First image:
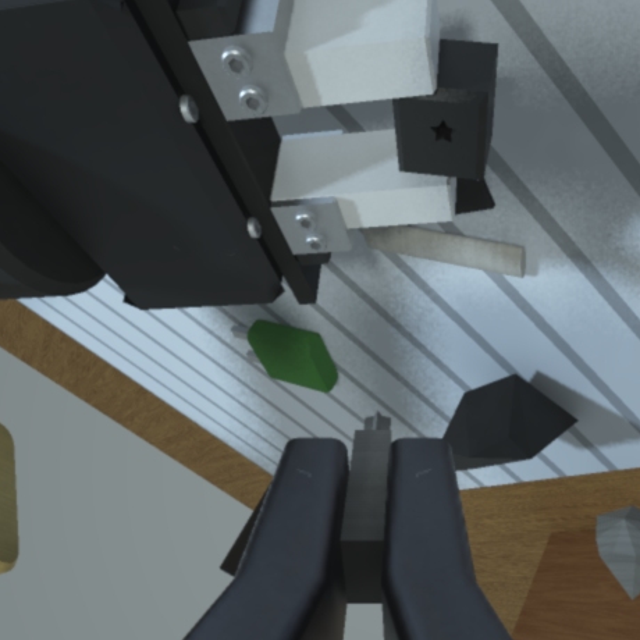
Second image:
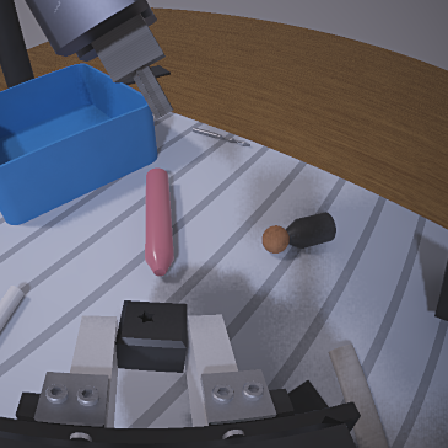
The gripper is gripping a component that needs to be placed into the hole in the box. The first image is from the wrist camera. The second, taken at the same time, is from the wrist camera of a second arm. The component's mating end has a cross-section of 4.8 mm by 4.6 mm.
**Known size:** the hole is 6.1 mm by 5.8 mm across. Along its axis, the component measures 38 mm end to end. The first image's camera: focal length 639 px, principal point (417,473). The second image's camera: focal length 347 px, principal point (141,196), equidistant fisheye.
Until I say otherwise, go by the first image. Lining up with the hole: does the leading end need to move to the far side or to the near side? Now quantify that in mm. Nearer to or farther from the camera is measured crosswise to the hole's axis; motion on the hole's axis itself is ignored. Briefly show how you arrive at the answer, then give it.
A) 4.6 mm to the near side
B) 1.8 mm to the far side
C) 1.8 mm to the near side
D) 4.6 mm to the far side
The first image: leading end at (378,420), hole at (443,132)
The second image: leading end at (165,114), hole at (146,317)
Let g be the gap along the axis, d the offset away from the first image's camera, and s the offset to the right in the first image
s ≈ 0.5 mm
In the first image it looks 48.9 mm out along the axis: 0.67 g + 0.74 d = 48.9
In the second image it looks 44.8 mm out along the axis: 0.67 g - 0.22 d + 0.7 s = 44.8
Solving: g = 67.9 mm, d = 4.6 mm
So: A

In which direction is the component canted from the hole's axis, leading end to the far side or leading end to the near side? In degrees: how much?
far side, 32 deg

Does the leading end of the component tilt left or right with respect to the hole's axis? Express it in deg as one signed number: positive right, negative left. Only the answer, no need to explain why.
-5
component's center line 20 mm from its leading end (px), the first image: (372,490)
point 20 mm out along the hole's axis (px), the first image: (426,203)
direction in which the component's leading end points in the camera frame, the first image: [0.00, -0.63, 0.78]
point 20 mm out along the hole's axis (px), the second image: (146,272)
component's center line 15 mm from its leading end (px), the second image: (134,59)
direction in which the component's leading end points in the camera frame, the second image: [0.48, 0.86, 0.18]
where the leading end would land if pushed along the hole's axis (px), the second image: (161,319)
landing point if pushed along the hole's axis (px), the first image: (441,151)

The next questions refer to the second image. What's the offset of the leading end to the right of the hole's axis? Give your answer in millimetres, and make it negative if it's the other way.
4.9

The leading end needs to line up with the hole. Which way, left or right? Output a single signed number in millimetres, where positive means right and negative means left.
-4.9
